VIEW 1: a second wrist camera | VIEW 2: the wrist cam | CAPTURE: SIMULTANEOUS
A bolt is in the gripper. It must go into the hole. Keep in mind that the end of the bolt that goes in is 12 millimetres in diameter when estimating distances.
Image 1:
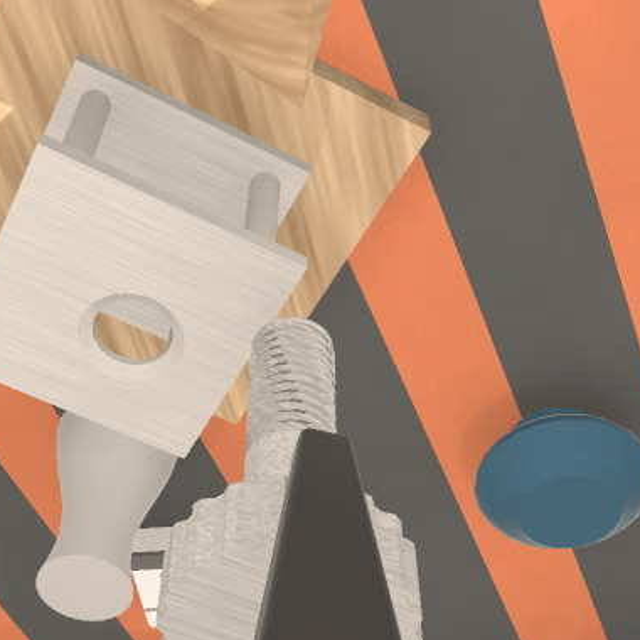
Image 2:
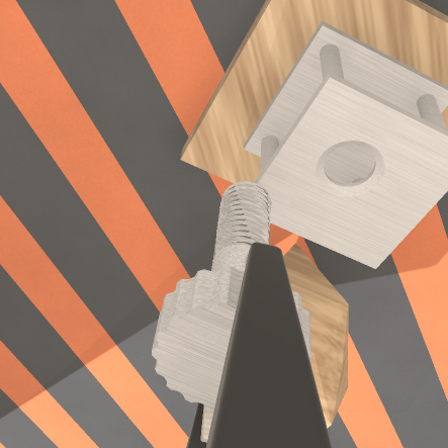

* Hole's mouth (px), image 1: (131, 338)
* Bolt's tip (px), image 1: (292, 348)
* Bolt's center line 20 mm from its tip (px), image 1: (291, 445)
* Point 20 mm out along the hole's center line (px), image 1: (110, 424)
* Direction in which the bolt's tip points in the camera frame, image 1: [0.05, -0.64, 0.77]
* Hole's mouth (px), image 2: (350, 169)
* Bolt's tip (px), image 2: (246, 200)
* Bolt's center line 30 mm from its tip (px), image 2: (238, 287)
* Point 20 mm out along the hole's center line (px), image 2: (358, 222)
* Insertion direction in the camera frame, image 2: [0.08, -0.62, 0.78]
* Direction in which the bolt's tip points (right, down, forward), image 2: [0.10, -0.60, 0.79]
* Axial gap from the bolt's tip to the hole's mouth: 0.0074 m
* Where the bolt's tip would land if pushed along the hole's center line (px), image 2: (247, 182)
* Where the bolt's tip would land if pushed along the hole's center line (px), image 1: (294, 317)
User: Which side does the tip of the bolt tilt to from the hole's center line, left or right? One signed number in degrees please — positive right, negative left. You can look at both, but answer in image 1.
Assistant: -1.6
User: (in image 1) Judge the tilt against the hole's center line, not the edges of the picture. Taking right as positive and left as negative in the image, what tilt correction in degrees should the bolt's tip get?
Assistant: 1.6°
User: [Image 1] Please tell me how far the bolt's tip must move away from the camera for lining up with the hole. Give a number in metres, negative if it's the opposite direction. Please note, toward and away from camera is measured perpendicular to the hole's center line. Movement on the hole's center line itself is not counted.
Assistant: +0.0082
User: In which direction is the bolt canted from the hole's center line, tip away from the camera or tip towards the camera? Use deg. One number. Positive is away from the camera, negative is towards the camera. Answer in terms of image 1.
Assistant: -1.3
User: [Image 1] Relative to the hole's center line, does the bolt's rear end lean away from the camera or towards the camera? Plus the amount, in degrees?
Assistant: Away, 1.3°
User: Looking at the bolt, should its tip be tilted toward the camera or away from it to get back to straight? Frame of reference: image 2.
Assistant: toward
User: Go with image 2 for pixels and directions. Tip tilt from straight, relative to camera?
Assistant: 1.6° away from the camera.
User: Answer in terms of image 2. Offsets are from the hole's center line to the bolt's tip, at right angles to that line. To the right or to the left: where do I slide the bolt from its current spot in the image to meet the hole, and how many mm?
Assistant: To the right, 24.8 mm
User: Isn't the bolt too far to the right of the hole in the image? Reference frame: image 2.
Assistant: No
